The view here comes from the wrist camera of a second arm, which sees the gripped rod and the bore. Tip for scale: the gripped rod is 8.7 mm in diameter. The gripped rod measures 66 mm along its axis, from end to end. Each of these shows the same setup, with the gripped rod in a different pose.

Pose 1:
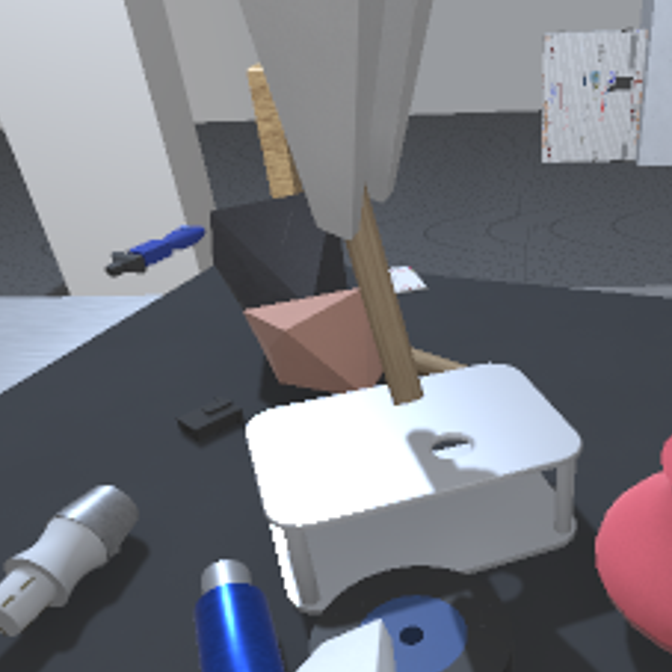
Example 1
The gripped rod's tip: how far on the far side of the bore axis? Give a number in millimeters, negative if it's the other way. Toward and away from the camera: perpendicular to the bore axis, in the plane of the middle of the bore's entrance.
11.2
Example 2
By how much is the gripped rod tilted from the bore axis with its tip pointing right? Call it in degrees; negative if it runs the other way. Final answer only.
10
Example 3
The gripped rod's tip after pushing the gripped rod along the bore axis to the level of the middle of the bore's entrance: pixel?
(411, 426)

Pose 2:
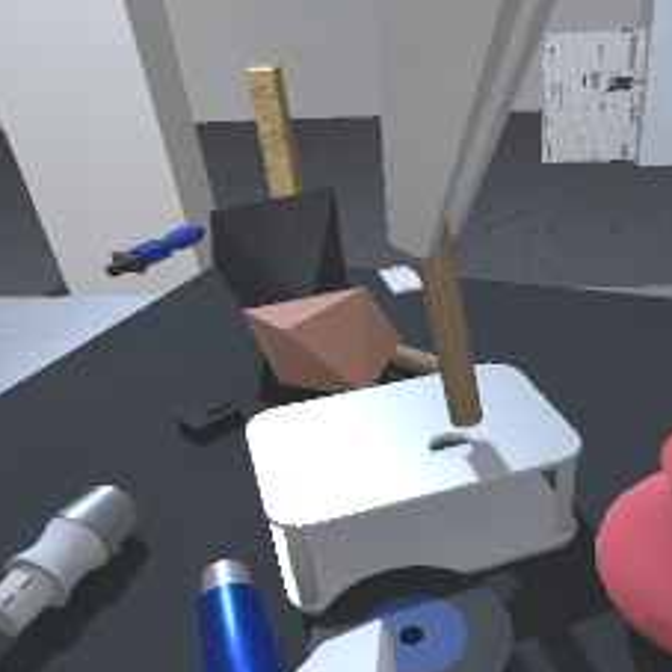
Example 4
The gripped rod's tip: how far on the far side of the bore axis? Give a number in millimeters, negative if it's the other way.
2.8
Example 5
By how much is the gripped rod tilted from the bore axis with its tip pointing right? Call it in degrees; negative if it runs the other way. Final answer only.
7
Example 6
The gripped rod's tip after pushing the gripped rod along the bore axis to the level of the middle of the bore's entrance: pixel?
(467, 438)

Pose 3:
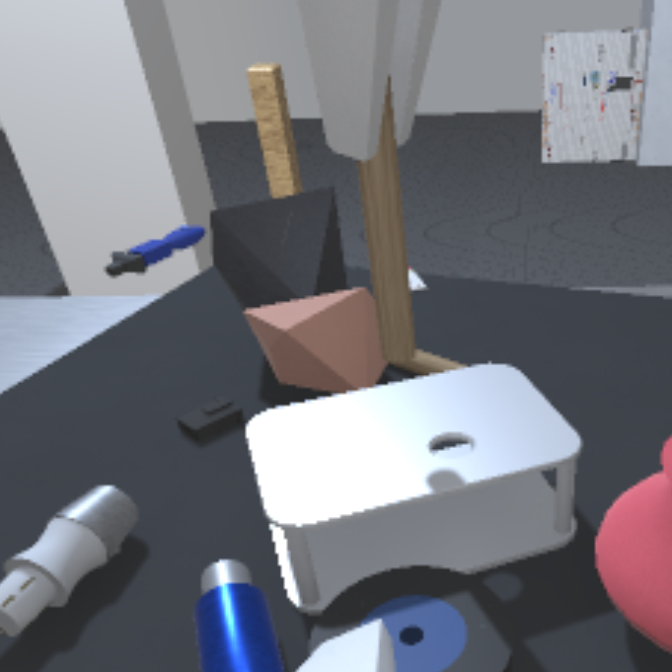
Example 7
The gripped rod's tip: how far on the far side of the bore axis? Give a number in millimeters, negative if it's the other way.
5.7
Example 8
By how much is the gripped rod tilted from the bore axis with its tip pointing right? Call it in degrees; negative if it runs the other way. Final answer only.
0
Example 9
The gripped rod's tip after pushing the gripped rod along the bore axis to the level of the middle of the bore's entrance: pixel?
(408, 437)

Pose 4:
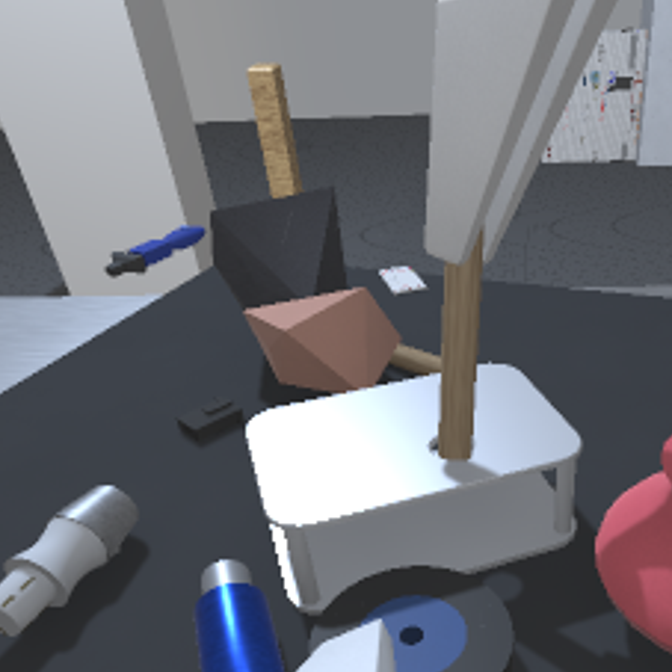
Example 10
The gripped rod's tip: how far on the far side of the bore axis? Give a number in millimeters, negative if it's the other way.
-9.1
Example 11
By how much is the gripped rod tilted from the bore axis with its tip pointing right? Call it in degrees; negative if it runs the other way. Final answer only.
-6
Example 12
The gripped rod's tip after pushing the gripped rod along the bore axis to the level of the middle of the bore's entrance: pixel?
(455, 464)

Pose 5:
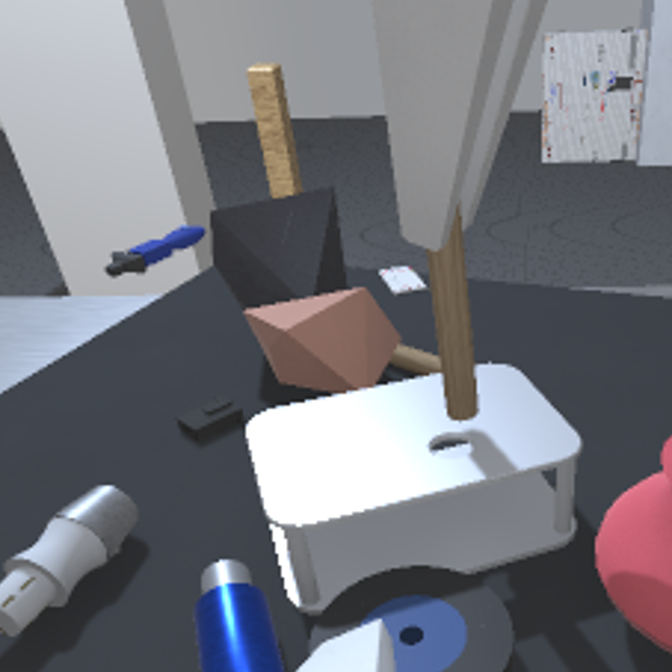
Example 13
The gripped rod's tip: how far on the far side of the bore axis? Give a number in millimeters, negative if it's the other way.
7.2
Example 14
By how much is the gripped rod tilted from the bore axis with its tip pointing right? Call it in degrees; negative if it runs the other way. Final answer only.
3
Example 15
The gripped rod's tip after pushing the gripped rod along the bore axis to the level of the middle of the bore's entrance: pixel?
(463, 429)

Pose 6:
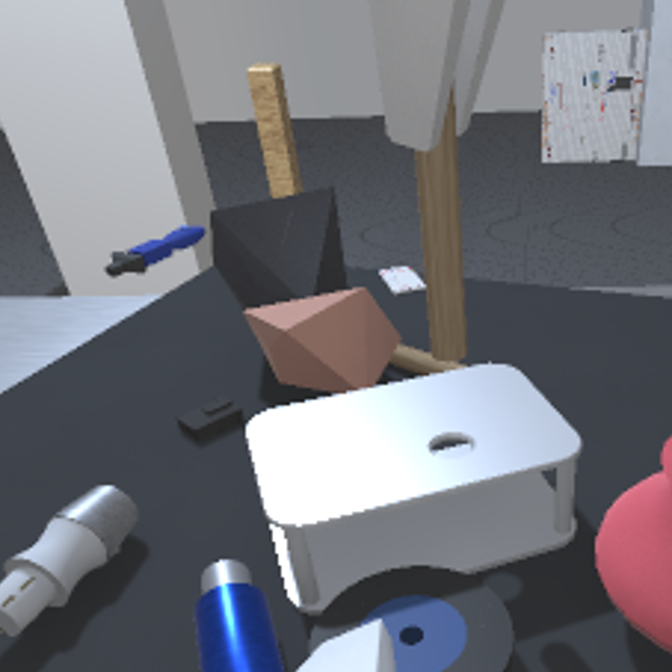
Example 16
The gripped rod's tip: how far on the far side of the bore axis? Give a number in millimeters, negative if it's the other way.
-0.6
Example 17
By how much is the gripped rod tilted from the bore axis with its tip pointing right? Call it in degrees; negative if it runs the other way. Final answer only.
0
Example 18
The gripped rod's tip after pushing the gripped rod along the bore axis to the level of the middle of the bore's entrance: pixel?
(455, 446)

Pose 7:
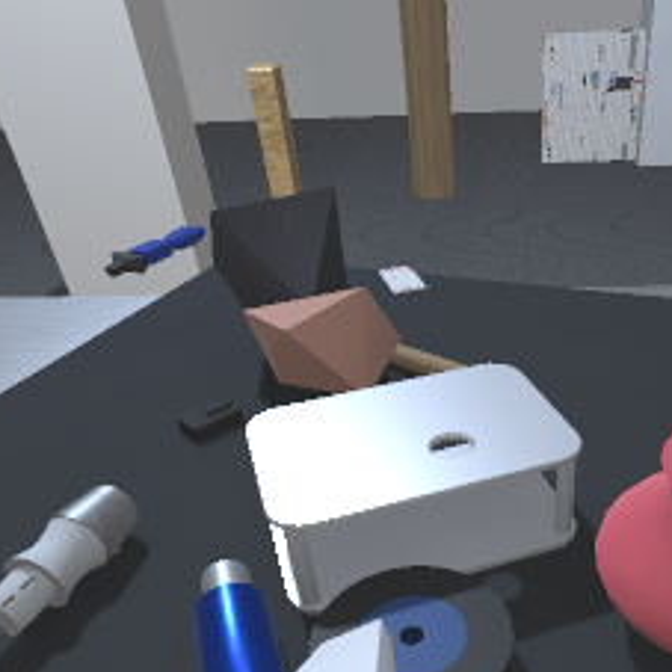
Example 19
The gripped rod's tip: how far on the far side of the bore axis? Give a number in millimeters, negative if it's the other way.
0.0
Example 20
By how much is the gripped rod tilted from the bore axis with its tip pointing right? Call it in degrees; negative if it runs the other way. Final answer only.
0
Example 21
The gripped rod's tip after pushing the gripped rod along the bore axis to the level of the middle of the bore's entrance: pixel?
(451, 445)

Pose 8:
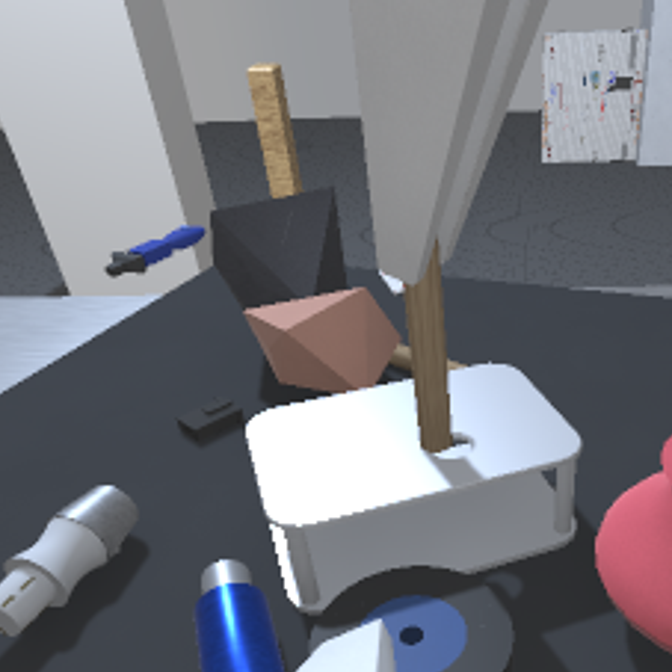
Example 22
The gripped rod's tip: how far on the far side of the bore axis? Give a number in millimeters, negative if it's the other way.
0.0
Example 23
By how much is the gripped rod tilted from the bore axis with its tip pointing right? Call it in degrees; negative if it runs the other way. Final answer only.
0
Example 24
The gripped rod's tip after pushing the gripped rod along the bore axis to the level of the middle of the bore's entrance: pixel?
(436, 446)
